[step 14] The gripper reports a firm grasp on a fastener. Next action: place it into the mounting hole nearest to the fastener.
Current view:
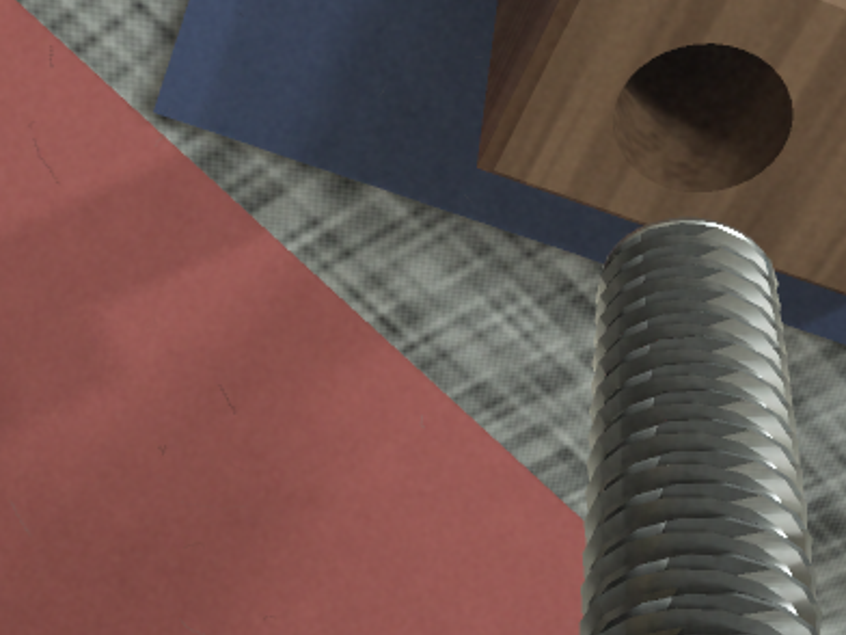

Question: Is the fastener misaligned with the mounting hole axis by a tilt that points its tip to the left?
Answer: No
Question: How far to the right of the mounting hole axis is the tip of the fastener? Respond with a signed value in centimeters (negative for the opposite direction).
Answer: -0.44
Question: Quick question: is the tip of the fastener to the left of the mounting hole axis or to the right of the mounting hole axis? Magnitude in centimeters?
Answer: Left, 0.44 cm
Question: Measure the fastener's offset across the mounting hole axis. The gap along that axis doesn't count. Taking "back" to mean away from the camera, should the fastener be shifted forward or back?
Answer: forward
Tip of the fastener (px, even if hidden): [686, 280]
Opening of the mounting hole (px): [702, 120]
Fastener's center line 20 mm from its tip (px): [692, 428]
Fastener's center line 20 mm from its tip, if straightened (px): [703, 425]
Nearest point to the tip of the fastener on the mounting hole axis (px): [714, 190]
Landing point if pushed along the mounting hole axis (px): [677, 206]
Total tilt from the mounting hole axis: 3 degrees
